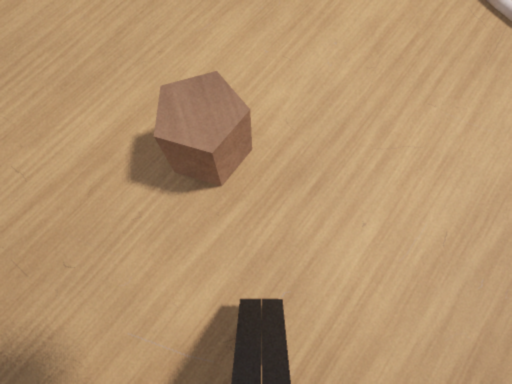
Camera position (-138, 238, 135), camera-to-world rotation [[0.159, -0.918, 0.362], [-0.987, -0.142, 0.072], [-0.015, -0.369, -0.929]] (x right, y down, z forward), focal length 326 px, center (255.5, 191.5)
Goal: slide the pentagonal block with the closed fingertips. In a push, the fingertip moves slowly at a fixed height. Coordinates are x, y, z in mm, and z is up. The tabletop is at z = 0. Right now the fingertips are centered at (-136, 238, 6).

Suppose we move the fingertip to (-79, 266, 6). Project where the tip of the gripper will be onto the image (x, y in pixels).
(216, 167)

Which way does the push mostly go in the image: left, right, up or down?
up

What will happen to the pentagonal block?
It slides along with almost no turn.

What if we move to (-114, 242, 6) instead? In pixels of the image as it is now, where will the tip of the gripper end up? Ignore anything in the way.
(260, 254)

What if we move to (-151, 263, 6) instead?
(186, 347)

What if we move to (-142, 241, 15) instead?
(248, 330)
